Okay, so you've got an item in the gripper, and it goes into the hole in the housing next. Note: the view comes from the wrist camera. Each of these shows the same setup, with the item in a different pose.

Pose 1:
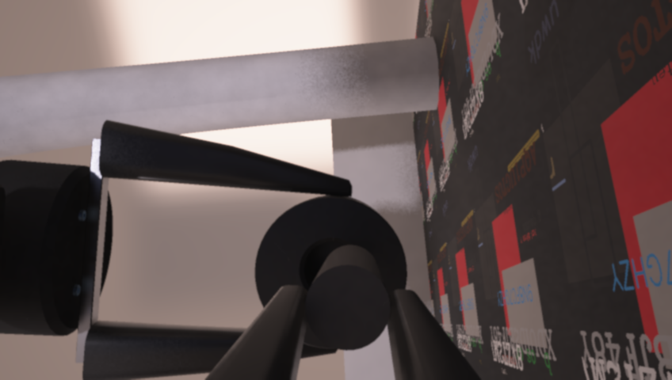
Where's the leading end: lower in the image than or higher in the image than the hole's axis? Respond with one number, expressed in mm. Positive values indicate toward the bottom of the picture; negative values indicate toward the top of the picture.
-3

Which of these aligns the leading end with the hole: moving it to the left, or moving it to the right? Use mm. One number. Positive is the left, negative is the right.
+8

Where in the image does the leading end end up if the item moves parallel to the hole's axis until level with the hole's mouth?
(350, 264)

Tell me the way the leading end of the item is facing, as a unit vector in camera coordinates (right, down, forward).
[0.04, 0.03, 1.00]

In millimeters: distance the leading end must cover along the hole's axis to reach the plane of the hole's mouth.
Unclear when looking along the axis: probably 16 to 40 mm. A side view would settle it.

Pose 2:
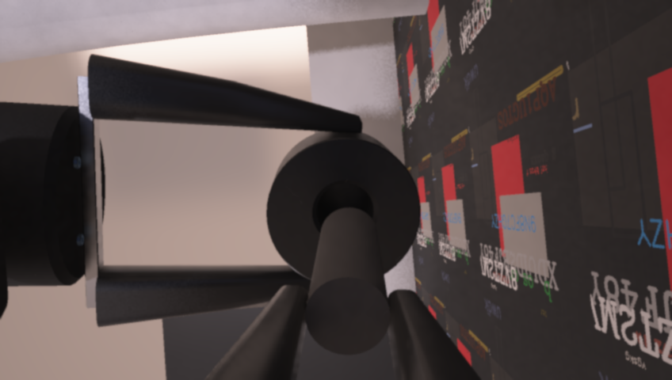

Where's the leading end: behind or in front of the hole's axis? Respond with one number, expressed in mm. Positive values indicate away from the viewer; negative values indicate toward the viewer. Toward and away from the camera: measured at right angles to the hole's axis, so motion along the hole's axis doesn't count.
+3

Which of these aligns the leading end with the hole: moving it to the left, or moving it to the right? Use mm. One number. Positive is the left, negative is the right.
-1

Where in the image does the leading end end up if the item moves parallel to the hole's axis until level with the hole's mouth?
(345, 219)

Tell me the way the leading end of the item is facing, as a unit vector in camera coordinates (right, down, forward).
[0.03, -0.23, 0.97]

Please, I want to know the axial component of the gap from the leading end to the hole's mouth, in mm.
22 mm
